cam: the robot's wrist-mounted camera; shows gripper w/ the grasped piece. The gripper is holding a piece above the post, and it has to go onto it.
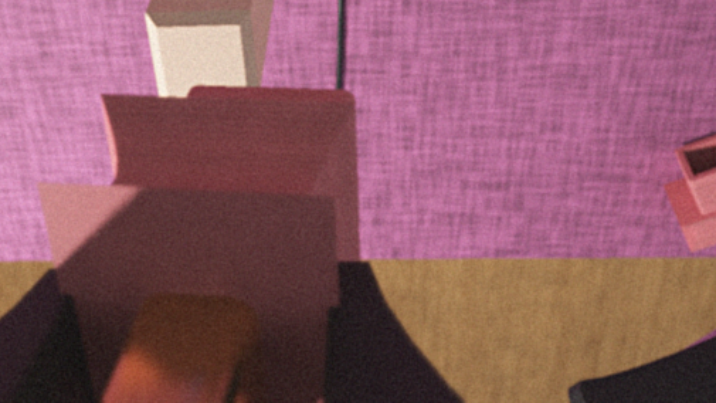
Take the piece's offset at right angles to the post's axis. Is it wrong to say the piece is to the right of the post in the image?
No

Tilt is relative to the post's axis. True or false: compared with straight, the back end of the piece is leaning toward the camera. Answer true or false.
true

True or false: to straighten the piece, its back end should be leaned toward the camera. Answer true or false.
false

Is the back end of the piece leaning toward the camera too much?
Yes

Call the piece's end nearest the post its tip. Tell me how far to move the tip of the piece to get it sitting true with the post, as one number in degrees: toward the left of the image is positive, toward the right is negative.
8°

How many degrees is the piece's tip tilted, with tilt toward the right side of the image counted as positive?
8°

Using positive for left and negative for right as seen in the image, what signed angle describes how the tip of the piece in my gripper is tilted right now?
-8°
